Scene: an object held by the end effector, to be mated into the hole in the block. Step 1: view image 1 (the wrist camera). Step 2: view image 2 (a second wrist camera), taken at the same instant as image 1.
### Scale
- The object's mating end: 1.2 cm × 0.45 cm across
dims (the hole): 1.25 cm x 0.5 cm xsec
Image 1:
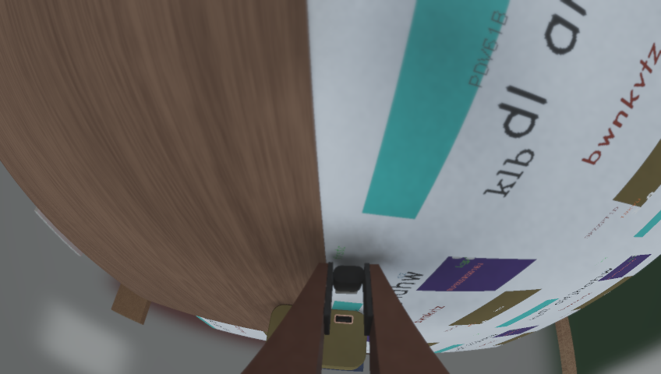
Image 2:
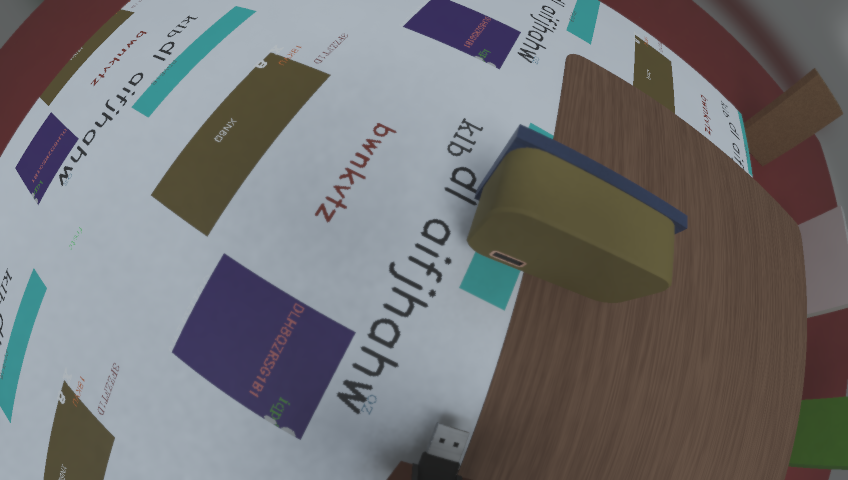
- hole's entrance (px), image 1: (343, 319)
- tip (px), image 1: (346, 290)
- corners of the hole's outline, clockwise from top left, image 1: (335, 315), (352, 316), (351, 322), (335, 321)
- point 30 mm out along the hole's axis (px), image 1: (344, 308)
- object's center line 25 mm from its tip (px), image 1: (348, 277)
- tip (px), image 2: (453, 427)
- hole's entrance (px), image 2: (507, 259)
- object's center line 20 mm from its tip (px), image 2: (434, 476)
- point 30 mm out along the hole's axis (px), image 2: (486, 332)
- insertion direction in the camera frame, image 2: [0.33, -0.88, 0.34]
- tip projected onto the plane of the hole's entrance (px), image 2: (507, 259)
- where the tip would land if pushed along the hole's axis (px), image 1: (343, 319)
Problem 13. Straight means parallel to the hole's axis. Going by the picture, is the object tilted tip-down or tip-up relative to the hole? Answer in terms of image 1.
tip-up
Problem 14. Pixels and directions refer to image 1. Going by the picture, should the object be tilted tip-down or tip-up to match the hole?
tip-down
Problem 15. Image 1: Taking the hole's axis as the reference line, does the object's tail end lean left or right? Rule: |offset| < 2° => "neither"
neither
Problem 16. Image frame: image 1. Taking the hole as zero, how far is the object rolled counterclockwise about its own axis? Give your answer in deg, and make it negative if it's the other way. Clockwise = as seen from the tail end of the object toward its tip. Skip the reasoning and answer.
3
